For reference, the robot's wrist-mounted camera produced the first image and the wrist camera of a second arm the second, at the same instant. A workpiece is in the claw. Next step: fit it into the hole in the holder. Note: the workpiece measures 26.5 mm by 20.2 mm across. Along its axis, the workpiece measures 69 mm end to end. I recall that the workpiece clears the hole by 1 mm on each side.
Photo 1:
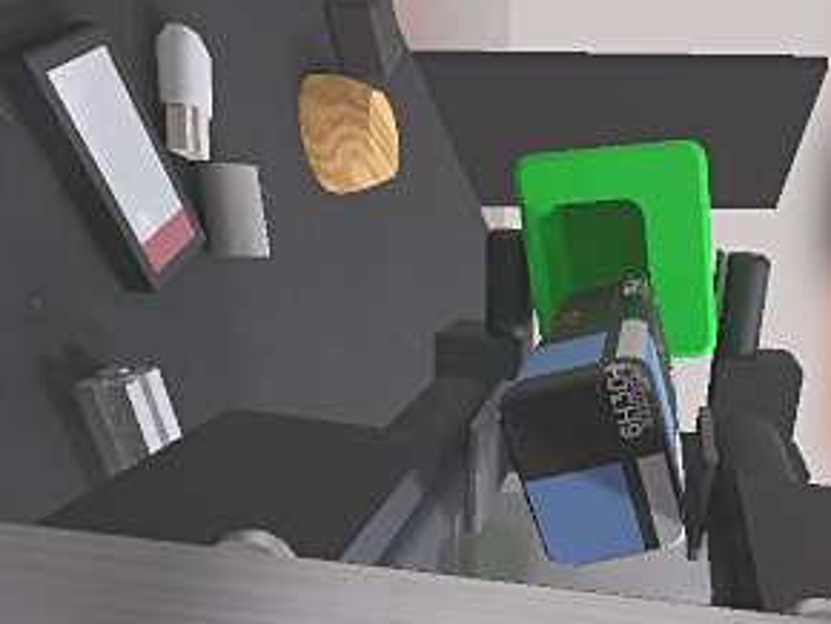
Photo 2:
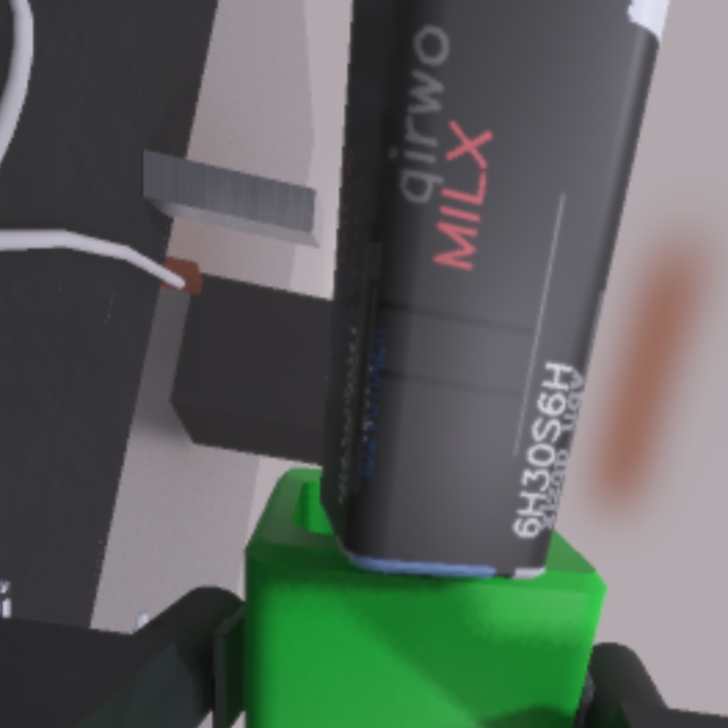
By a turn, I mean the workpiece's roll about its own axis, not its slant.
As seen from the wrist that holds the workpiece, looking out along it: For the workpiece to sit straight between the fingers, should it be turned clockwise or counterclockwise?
clockwise
